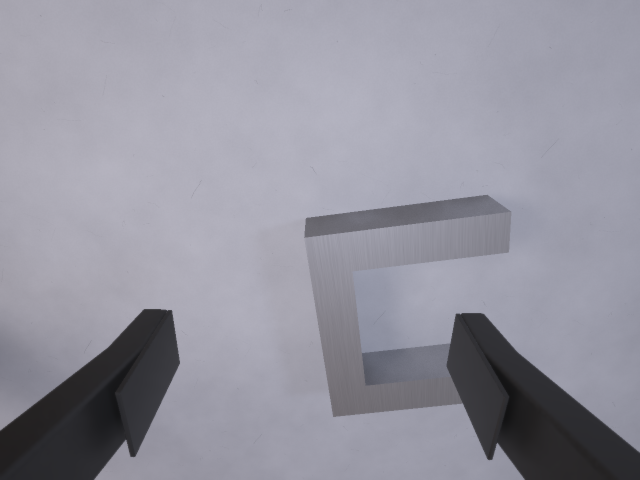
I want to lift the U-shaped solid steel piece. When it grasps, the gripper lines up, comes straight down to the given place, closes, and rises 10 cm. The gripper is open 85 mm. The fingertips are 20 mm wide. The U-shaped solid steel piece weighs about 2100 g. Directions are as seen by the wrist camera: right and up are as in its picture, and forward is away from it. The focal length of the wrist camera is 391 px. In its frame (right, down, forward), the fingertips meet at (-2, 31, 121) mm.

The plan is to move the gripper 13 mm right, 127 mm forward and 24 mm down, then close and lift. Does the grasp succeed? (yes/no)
no
